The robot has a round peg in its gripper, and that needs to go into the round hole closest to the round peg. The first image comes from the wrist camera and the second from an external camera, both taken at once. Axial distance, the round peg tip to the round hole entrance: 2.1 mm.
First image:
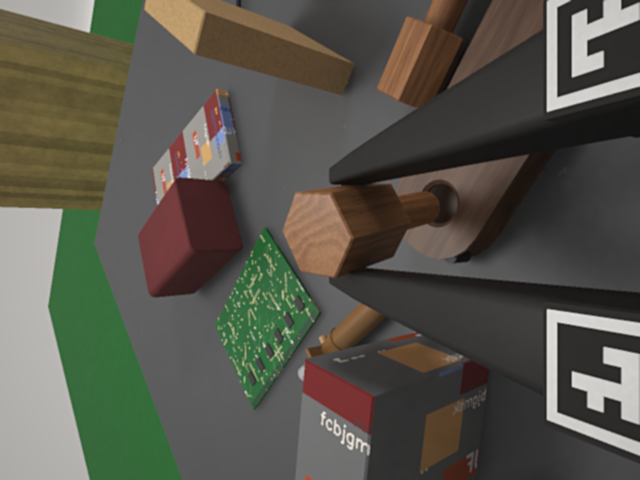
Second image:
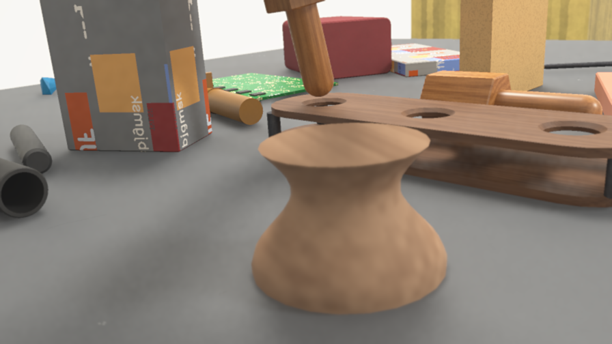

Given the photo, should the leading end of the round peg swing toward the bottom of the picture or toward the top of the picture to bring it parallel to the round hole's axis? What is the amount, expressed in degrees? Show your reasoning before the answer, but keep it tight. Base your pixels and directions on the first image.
Leading end at (431, 205)
50 mm back along its center line: (341, 227)
If it were straight, that would be at (326, 199)
The difference has a component of 27.2 px toward the bottom of the picture
At about 3.58 px/mm, that's 27.2 / 3.58 = 7.6 mm
Its tail end leans asin(7.6 / 50) = 9° that way, so its leading end points toward the top of the picture
Final answer: down, 9°

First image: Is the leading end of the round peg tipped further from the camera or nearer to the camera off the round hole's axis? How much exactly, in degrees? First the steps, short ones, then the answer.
If it were straight, the round peg would be seen about 35° from end-on
It's seen about 29° from end-on
Its tail end leans 35 - 29 = 6° nearer to the camera, so its leading end points further from the camera
Final answer: further, 6°
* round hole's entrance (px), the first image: (437, 203)
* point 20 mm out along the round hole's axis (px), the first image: (402, 201)
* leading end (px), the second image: (321, 95)
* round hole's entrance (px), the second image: (323, 101)
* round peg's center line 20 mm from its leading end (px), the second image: (309, 43)
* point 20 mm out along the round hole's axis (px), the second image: (321, 47)
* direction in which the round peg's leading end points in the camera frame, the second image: [0.24, 0.90, 0.36]
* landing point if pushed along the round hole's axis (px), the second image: (322, 101)
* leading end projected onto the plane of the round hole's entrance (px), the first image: (434, 206)

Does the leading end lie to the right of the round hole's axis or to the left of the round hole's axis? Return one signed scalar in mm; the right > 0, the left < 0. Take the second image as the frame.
-0.7

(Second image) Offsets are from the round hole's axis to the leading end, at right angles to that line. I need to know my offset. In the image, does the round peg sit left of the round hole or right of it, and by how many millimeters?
Left of it, 0.7 mm

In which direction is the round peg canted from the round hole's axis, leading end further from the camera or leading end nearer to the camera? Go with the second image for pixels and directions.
further

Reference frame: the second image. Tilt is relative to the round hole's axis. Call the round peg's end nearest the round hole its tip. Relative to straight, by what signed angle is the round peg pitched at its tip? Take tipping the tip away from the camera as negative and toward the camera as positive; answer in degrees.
-5°
